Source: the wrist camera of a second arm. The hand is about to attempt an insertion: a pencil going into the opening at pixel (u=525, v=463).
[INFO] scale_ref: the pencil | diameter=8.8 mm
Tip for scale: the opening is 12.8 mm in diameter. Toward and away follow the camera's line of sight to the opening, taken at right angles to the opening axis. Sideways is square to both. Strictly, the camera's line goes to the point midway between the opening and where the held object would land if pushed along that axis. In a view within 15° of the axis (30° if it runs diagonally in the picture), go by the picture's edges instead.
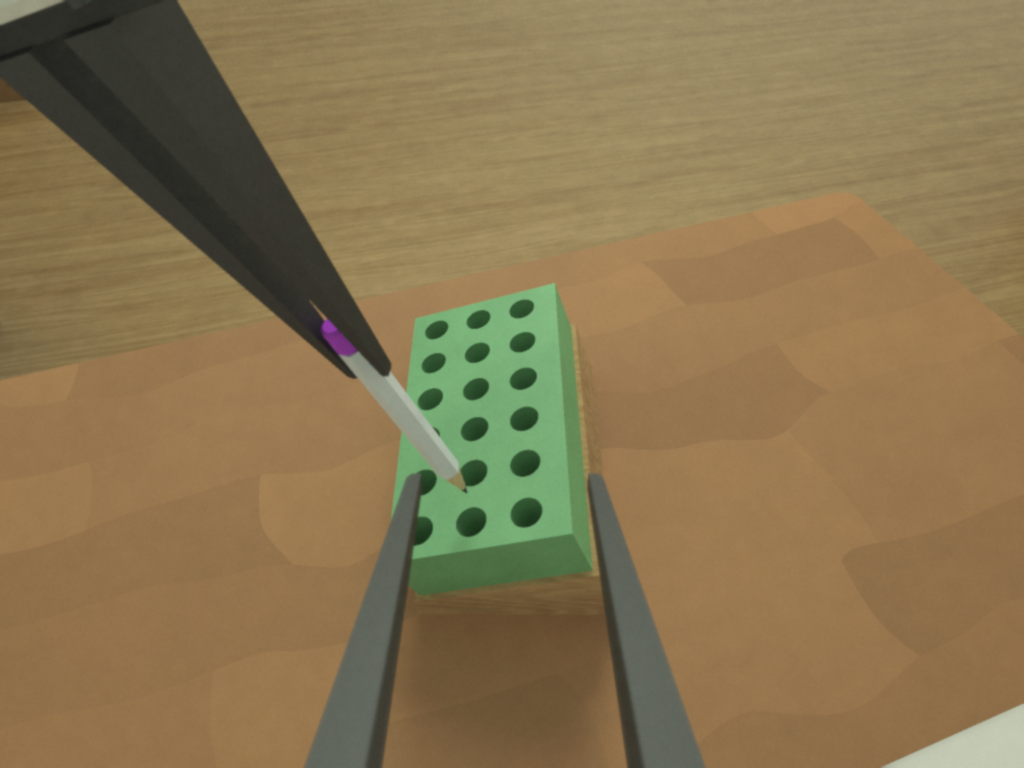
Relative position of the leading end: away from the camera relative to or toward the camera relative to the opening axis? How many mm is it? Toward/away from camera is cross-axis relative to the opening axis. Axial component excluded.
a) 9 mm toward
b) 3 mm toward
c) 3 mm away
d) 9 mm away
b
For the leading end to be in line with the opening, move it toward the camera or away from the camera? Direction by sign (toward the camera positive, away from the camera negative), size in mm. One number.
-3
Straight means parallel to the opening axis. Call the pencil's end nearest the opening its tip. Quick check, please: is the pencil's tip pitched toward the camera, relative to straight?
No
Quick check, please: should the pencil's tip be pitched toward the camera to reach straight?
Yes
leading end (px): (466,492)
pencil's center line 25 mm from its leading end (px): (441,459)
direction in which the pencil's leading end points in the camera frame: [0.32, 0.58, 0.75]
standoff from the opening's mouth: 9 mm
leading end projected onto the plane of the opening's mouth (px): (475,504)
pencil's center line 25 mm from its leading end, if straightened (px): (441,457)
